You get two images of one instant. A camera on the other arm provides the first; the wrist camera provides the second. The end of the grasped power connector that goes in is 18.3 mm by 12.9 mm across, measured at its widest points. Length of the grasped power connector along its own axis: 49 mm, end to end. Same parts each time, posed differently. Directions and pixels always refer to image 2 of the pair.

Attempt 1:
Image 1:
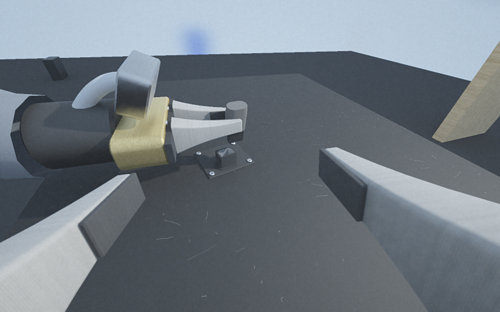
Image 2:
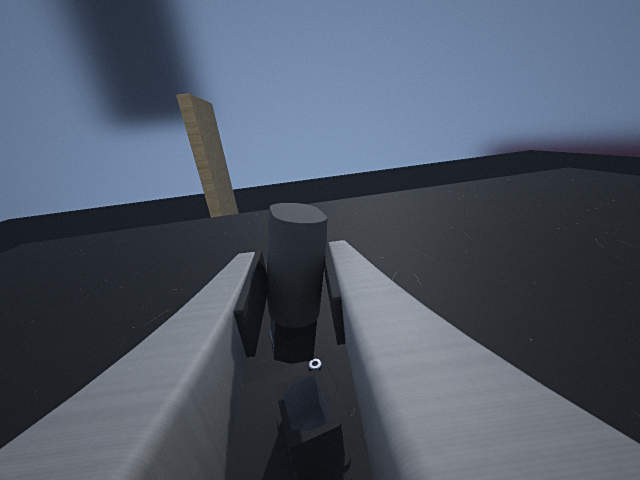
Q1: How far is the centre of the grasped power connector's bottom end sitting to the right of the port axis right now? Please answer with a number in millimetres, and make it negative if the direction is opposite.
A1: -1.4
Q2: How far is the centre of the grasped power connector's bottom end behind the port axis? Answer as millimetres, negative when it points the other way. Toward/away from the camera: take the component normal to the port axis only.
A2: 11.9
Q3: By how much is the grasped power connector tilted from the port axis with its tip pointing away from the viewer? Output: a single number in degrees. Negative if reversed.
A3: 0
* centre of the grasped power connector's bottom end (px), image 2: (289, 344)
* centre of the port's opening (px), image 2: (305, 403)
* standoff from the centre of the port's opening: 16.0 mm

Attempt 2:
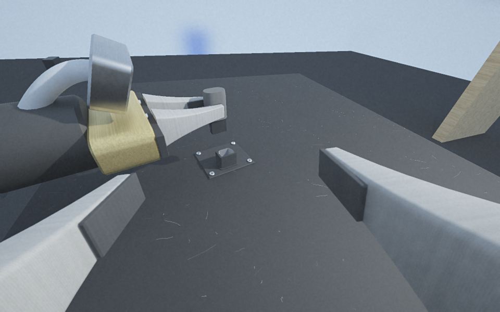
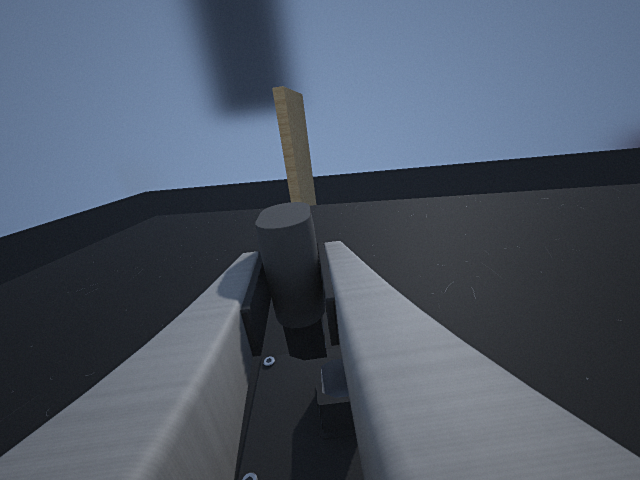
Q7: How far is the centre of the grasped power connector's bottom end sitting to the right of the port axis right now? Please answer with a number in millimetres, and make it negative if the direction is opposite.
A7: -9.1
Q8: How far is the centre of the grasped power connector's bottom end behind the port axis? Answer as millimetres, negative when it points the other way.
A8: -5.4
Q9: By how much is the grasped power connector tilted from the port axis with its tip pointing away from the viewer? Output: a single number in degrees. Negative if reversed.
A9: 0
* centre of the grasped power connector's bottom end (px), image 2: (307, 340)
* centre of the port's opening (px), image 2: (336, 377)
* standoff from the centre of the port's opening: 28.4 mm

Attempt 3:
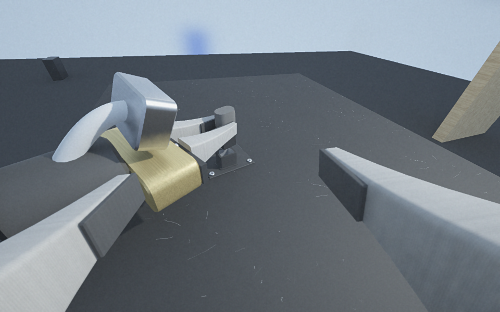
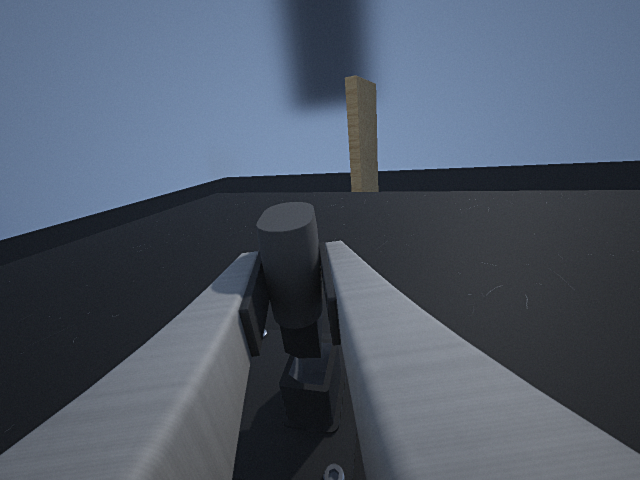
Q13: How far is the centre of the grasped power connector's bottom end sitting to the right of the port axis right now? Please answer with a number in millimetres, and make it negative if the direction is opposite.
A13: -0.8
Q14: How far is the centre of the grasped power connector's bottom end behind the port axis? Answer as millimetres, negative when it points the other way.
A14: 3.7
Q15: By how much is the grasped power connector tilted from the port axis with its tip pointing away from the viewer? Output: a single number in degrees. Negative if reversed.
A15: 4
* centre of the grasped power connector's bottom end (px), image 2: (304, 337)
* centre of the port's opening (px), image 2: (310, 360)
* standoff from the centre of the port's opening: 7.9 mm

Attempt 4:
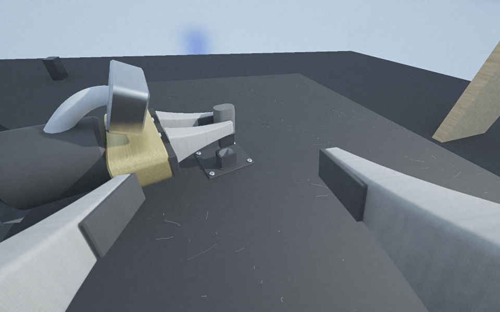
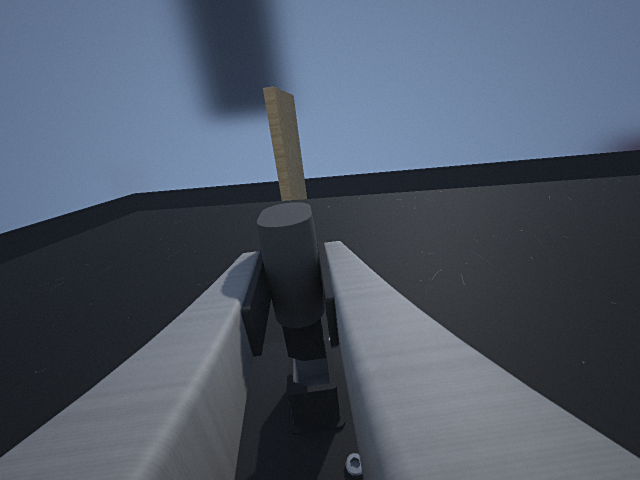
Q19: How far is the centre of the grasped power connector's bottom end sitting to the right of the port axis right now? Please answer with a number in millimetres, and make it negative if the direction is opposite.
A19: 0.0
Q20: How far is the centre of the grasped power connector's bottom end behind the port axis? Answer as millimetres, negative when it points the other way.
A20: 0.0
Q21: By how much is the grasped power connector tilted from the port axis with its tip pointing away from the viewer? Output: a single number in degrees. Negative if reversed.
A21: 0
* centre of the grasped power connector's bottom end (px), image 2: (306, 341)
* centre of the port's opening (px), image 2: (310, 364)
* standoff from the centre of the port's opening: 11.7 mm

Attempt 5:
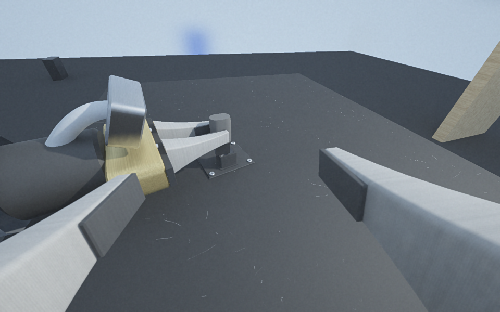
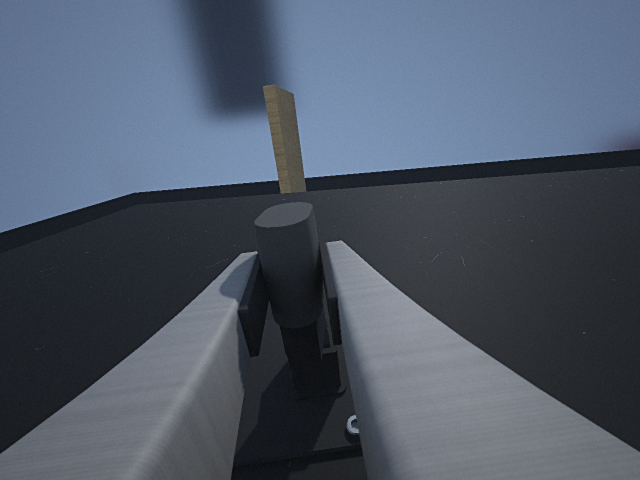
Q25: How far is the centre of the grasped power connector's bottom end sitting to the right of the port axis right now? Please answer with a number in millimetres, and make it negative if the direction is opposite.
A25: -2.2
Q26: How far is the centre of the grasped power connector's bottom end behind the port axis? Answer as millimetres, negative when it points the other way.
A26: -4.6
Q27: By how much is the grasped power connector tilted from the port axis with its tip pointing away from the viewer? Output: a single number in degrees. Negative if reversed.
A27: 0
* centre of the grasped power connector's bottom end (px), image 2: (306, 341)
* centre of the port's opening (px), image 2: (311, 331)
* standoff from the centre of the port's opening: 0.2 mm

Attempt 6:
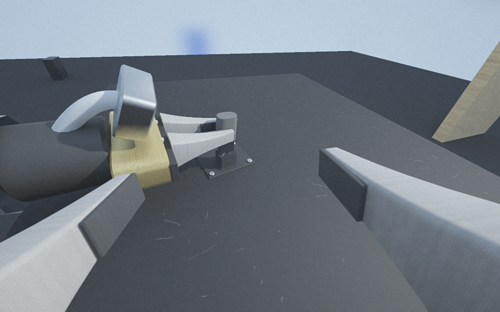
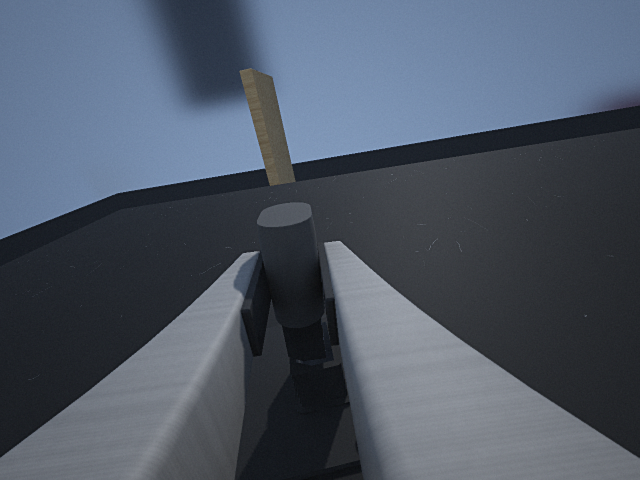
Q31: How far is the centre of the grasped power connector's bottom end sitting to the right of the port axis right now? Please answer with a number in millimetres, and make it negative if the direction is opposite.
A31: -1.9
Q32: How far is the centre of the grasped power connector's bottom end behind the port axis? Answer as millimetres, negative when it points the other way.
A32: -0.1
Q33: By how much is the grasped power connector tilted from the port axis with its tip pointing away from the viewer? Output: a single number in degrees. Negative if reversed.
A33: -3
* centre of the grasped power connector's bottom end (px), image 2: (306, 341)
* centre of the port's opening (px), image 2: (312, 343)
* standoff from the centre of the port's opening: 2.1 mm
